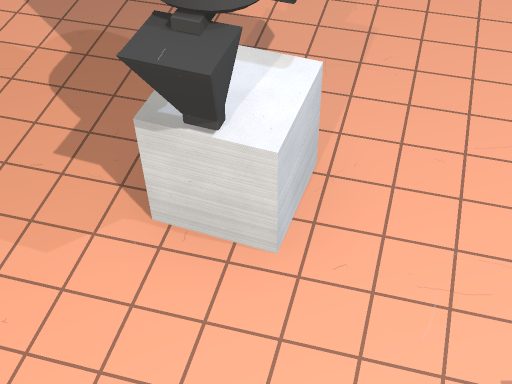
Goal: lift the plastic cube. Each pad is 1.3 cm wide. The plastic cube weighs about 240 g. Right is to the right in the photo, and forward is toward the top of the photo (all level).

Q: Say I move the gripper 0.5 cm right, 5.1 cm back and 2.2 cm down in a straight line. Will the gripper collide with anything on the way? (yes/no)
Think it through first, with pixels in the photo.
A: Path of the gripper's tip: [247, 53] to [259, 164]
Height above the table: 6.9 cm to 4.7 cm
After 4.4 cm, a finger hits the plastic cube at [276, 52].
Answer: yes
